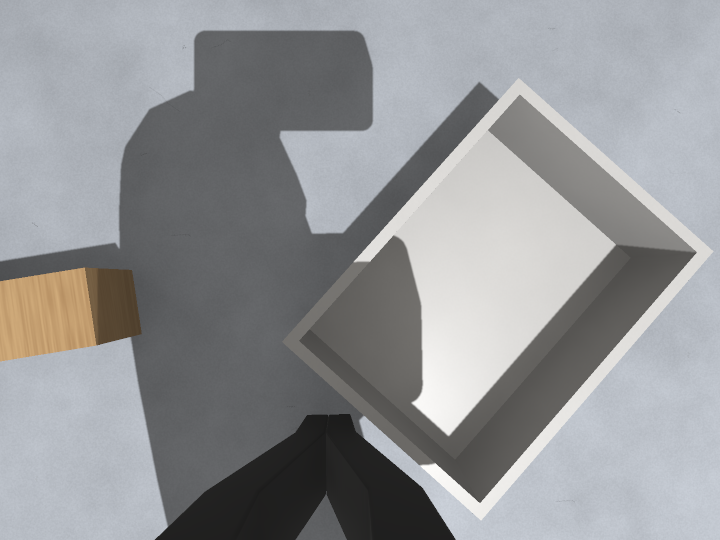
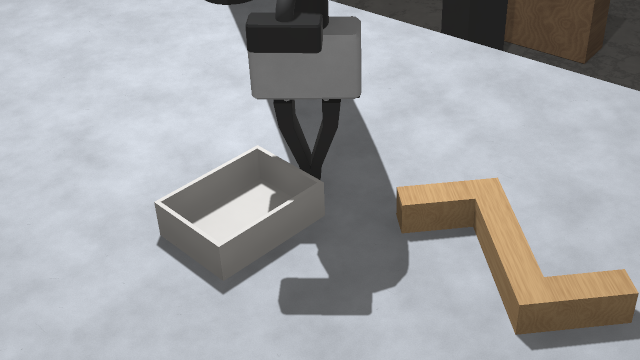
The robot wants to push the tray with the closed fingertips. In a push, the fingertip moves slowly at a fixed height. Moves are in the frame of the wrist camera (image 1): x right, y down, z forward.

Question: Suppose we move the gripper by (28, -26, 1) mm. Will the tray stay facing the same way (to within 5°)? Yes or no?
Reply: Yes

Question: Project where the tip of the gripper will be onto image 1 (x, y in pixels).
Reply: (401, 373)

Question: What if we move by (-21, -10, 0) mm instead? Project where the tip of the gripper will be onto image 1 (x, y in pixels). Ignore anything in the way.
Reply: (272, 417)
